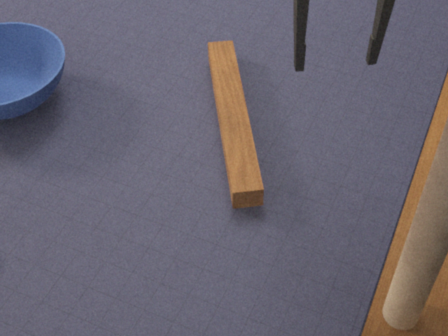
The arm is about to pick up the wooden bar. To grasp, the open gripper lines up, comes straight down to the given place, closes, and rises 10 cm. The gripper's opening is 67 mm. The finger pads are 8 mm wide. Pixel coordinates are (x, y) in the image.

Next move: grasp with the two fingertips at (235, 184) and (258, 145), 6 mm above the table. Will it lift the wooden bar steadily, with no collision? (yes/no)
no
